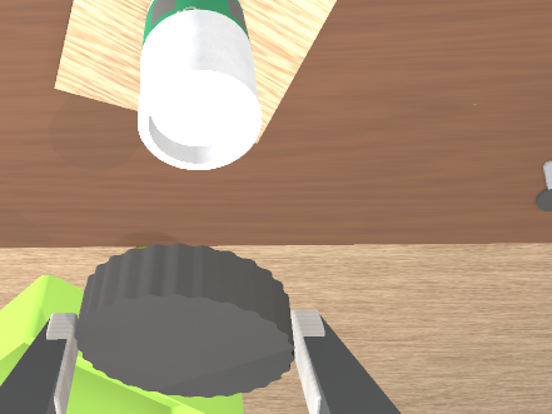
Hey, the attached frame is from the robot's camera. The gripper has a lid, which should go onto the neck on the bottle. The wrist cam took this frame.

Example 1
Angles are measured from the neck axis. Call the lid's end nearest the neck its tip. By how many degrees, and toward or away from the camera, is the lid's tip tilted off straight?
4 degrees, toward the camera.

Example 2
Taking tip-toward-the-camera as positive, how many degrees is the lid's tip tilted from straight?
4 degrees

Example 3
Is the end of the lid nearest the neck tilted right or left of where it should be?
right

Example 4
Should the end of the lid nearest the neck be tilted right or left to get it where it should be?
left

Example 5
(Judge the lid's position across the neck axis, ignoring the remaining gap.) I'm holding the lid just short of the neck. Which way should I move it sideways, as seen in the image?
Right.

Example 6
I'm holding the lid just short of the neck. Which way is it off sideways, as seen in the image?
Left.

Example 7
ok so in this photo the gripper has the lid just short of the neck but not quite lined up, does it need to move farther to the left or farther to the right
farther to the right
